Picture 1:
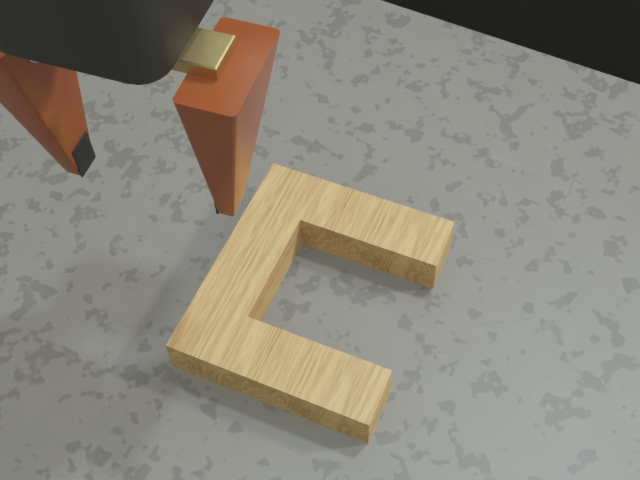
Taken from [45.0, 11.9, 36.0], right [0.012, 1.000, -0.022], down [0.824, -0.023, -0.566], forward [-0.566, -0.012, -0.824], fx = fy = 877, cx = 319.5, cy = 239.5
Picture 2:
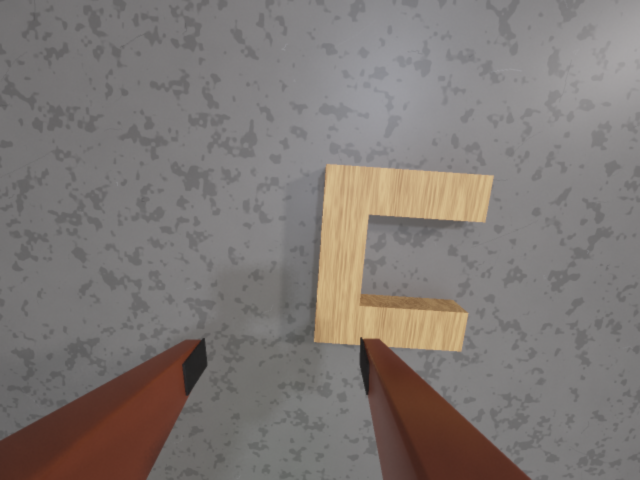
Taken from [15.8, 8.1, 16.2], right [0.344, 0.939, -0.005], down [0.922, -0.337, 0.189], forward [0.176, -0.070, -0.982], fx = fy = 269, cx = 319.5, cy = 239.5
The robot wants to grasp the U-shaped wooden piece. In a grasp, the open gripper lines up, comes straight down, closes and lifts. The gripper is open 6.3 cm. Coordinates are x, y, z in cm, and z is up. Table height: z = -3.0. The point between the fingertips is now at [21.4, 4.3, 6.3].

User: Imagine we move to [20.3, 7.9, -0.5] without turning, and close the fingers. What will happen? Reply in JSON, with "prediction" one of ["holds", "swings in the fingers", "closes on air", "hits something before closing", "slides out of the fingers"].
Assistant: {"prediction": "closes on air"}

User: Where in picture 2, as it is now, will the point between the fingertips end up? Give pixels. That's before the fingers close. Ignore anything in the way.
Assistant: [342, 256]

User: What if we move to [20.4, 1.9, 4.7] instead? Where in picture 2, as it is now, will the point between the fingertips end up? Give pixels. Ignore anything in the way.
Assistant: [231, 328]

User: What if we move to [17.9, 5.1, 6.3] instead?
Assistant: [267, 267]

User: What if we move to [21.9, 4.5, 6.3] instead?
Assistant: [291, 360]

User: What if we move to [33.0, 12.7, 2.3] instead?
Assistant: [488, 430]

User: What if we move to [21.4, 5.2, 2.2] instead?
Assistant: [308, 302]

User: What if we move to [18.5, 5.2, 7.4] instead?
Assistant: [269, 290]

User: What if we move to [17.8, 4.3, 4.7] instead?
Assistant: [257, 260]

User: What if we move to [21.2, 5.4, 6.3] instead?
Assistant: [305, 339]
